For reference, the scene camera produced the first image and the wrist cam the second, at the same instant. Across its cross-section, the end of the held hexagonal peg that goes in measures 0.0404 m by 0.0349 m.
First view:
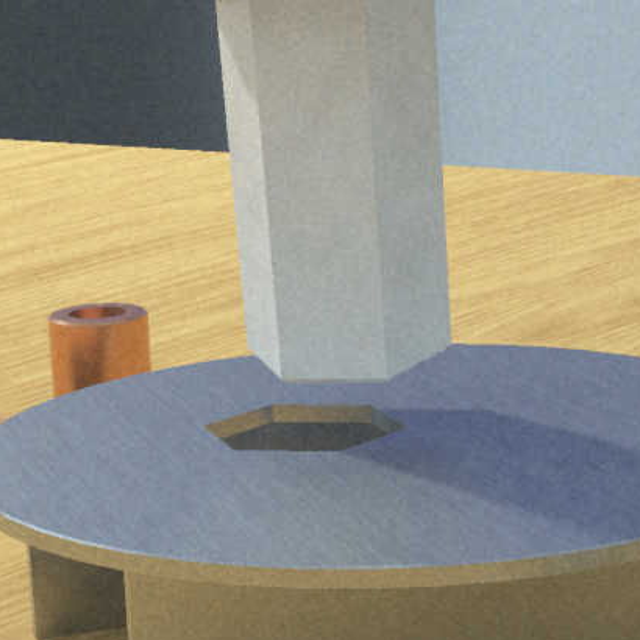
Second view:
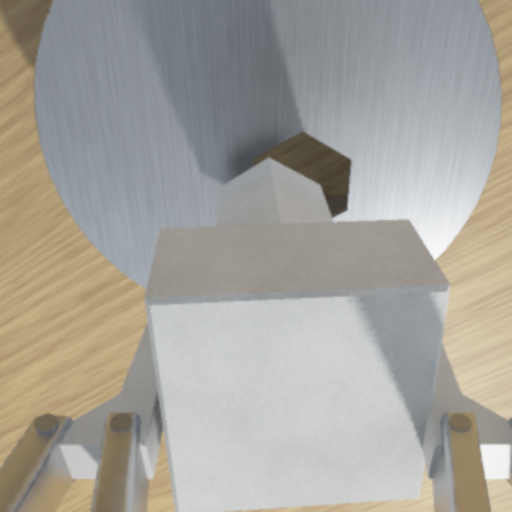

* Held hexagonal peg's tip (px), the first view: [348, 351]
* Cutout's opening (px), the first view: [304, 426]
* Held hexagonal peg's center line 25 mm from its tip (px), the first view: [340, 228]
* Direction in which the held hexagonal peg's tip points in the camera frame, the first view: [0.09, 0.89, 0.45]
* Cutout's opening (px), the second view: [301, 185]
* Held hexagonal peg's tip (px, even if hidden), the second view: [270, 212]
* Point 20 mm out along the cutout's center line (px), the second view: [302, 211]
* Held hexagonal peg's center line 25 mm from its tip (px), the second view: [274, 242]
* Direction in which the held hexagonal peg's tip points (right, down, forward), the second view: [-0.08, -0.52, 0.85]
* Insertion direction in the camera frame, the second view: [0.00, -0.63, 0.78]
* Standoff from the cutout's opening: 13 mm
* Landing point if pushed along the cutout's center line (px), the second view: [270, 195]
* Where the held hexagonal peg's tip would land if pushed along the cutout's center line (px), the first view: [351, 415]
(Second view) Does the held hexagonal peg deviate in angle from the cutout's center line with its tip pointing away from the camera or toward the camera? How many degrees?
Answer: 7° away
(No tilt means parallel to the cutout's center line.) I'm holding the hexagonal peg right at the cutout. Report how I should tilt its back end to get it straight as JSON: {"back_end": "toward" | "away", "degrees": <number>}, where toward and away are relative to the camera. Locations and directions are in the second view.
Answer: {"back_end": "away", "degrees": 7}
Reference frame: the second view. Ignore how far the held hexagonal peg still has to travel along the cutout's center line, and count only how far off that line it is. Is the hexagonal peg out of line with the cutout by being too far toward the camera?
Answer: No
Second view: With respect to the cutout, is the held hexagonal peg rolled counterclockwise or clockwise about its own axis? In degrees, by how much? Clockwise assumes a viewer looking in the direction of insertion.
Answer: 1° counterclockwise
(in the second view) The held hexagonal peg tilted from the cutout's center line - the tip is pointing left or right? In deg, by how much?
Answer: 5° left
